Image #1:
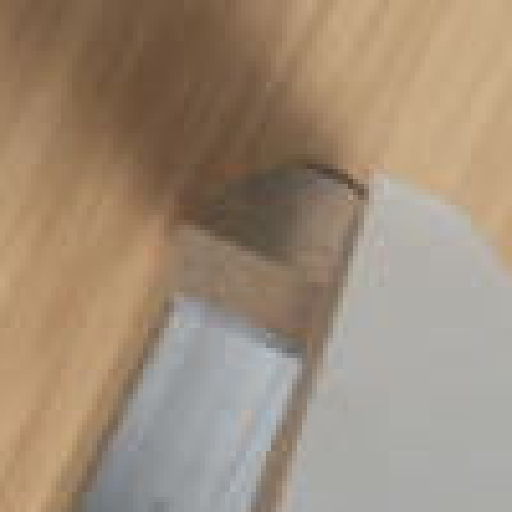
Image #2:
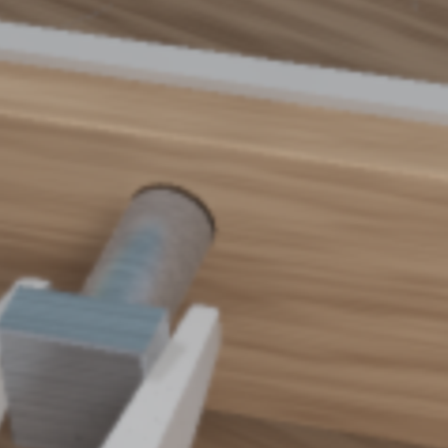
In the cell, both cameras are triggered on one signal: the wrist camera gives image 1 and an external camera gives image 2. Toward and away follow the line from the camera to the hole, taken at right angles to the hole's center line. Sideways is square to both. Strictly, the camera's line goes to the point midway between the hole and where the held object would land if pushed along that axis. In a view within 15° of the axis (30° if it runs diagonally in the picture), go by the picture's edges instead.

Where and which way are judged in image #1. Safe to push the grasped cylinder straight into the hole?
Yes. It's lined up and straight, so slide it straight in.
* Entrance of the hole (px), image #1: (290, 252)
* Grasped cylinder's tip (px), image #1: (289, 260)
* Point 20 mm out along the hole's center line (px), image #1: (287, 378)
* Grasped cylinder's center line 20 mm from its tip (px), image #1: (286, 389)
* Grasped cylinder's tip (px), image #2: (169, 226)
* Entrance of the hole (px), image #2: (171, 220)
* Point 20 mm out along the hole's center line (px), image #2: (127, 304)
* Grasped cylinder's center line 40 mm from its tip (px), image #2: (76, 401)
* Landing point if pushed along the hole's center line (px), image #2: (172, 221)
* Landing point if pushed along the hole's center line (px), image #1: (289, 253)
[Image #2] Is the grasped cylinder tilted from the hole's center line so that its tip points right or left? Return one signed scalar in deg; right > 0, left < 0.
0
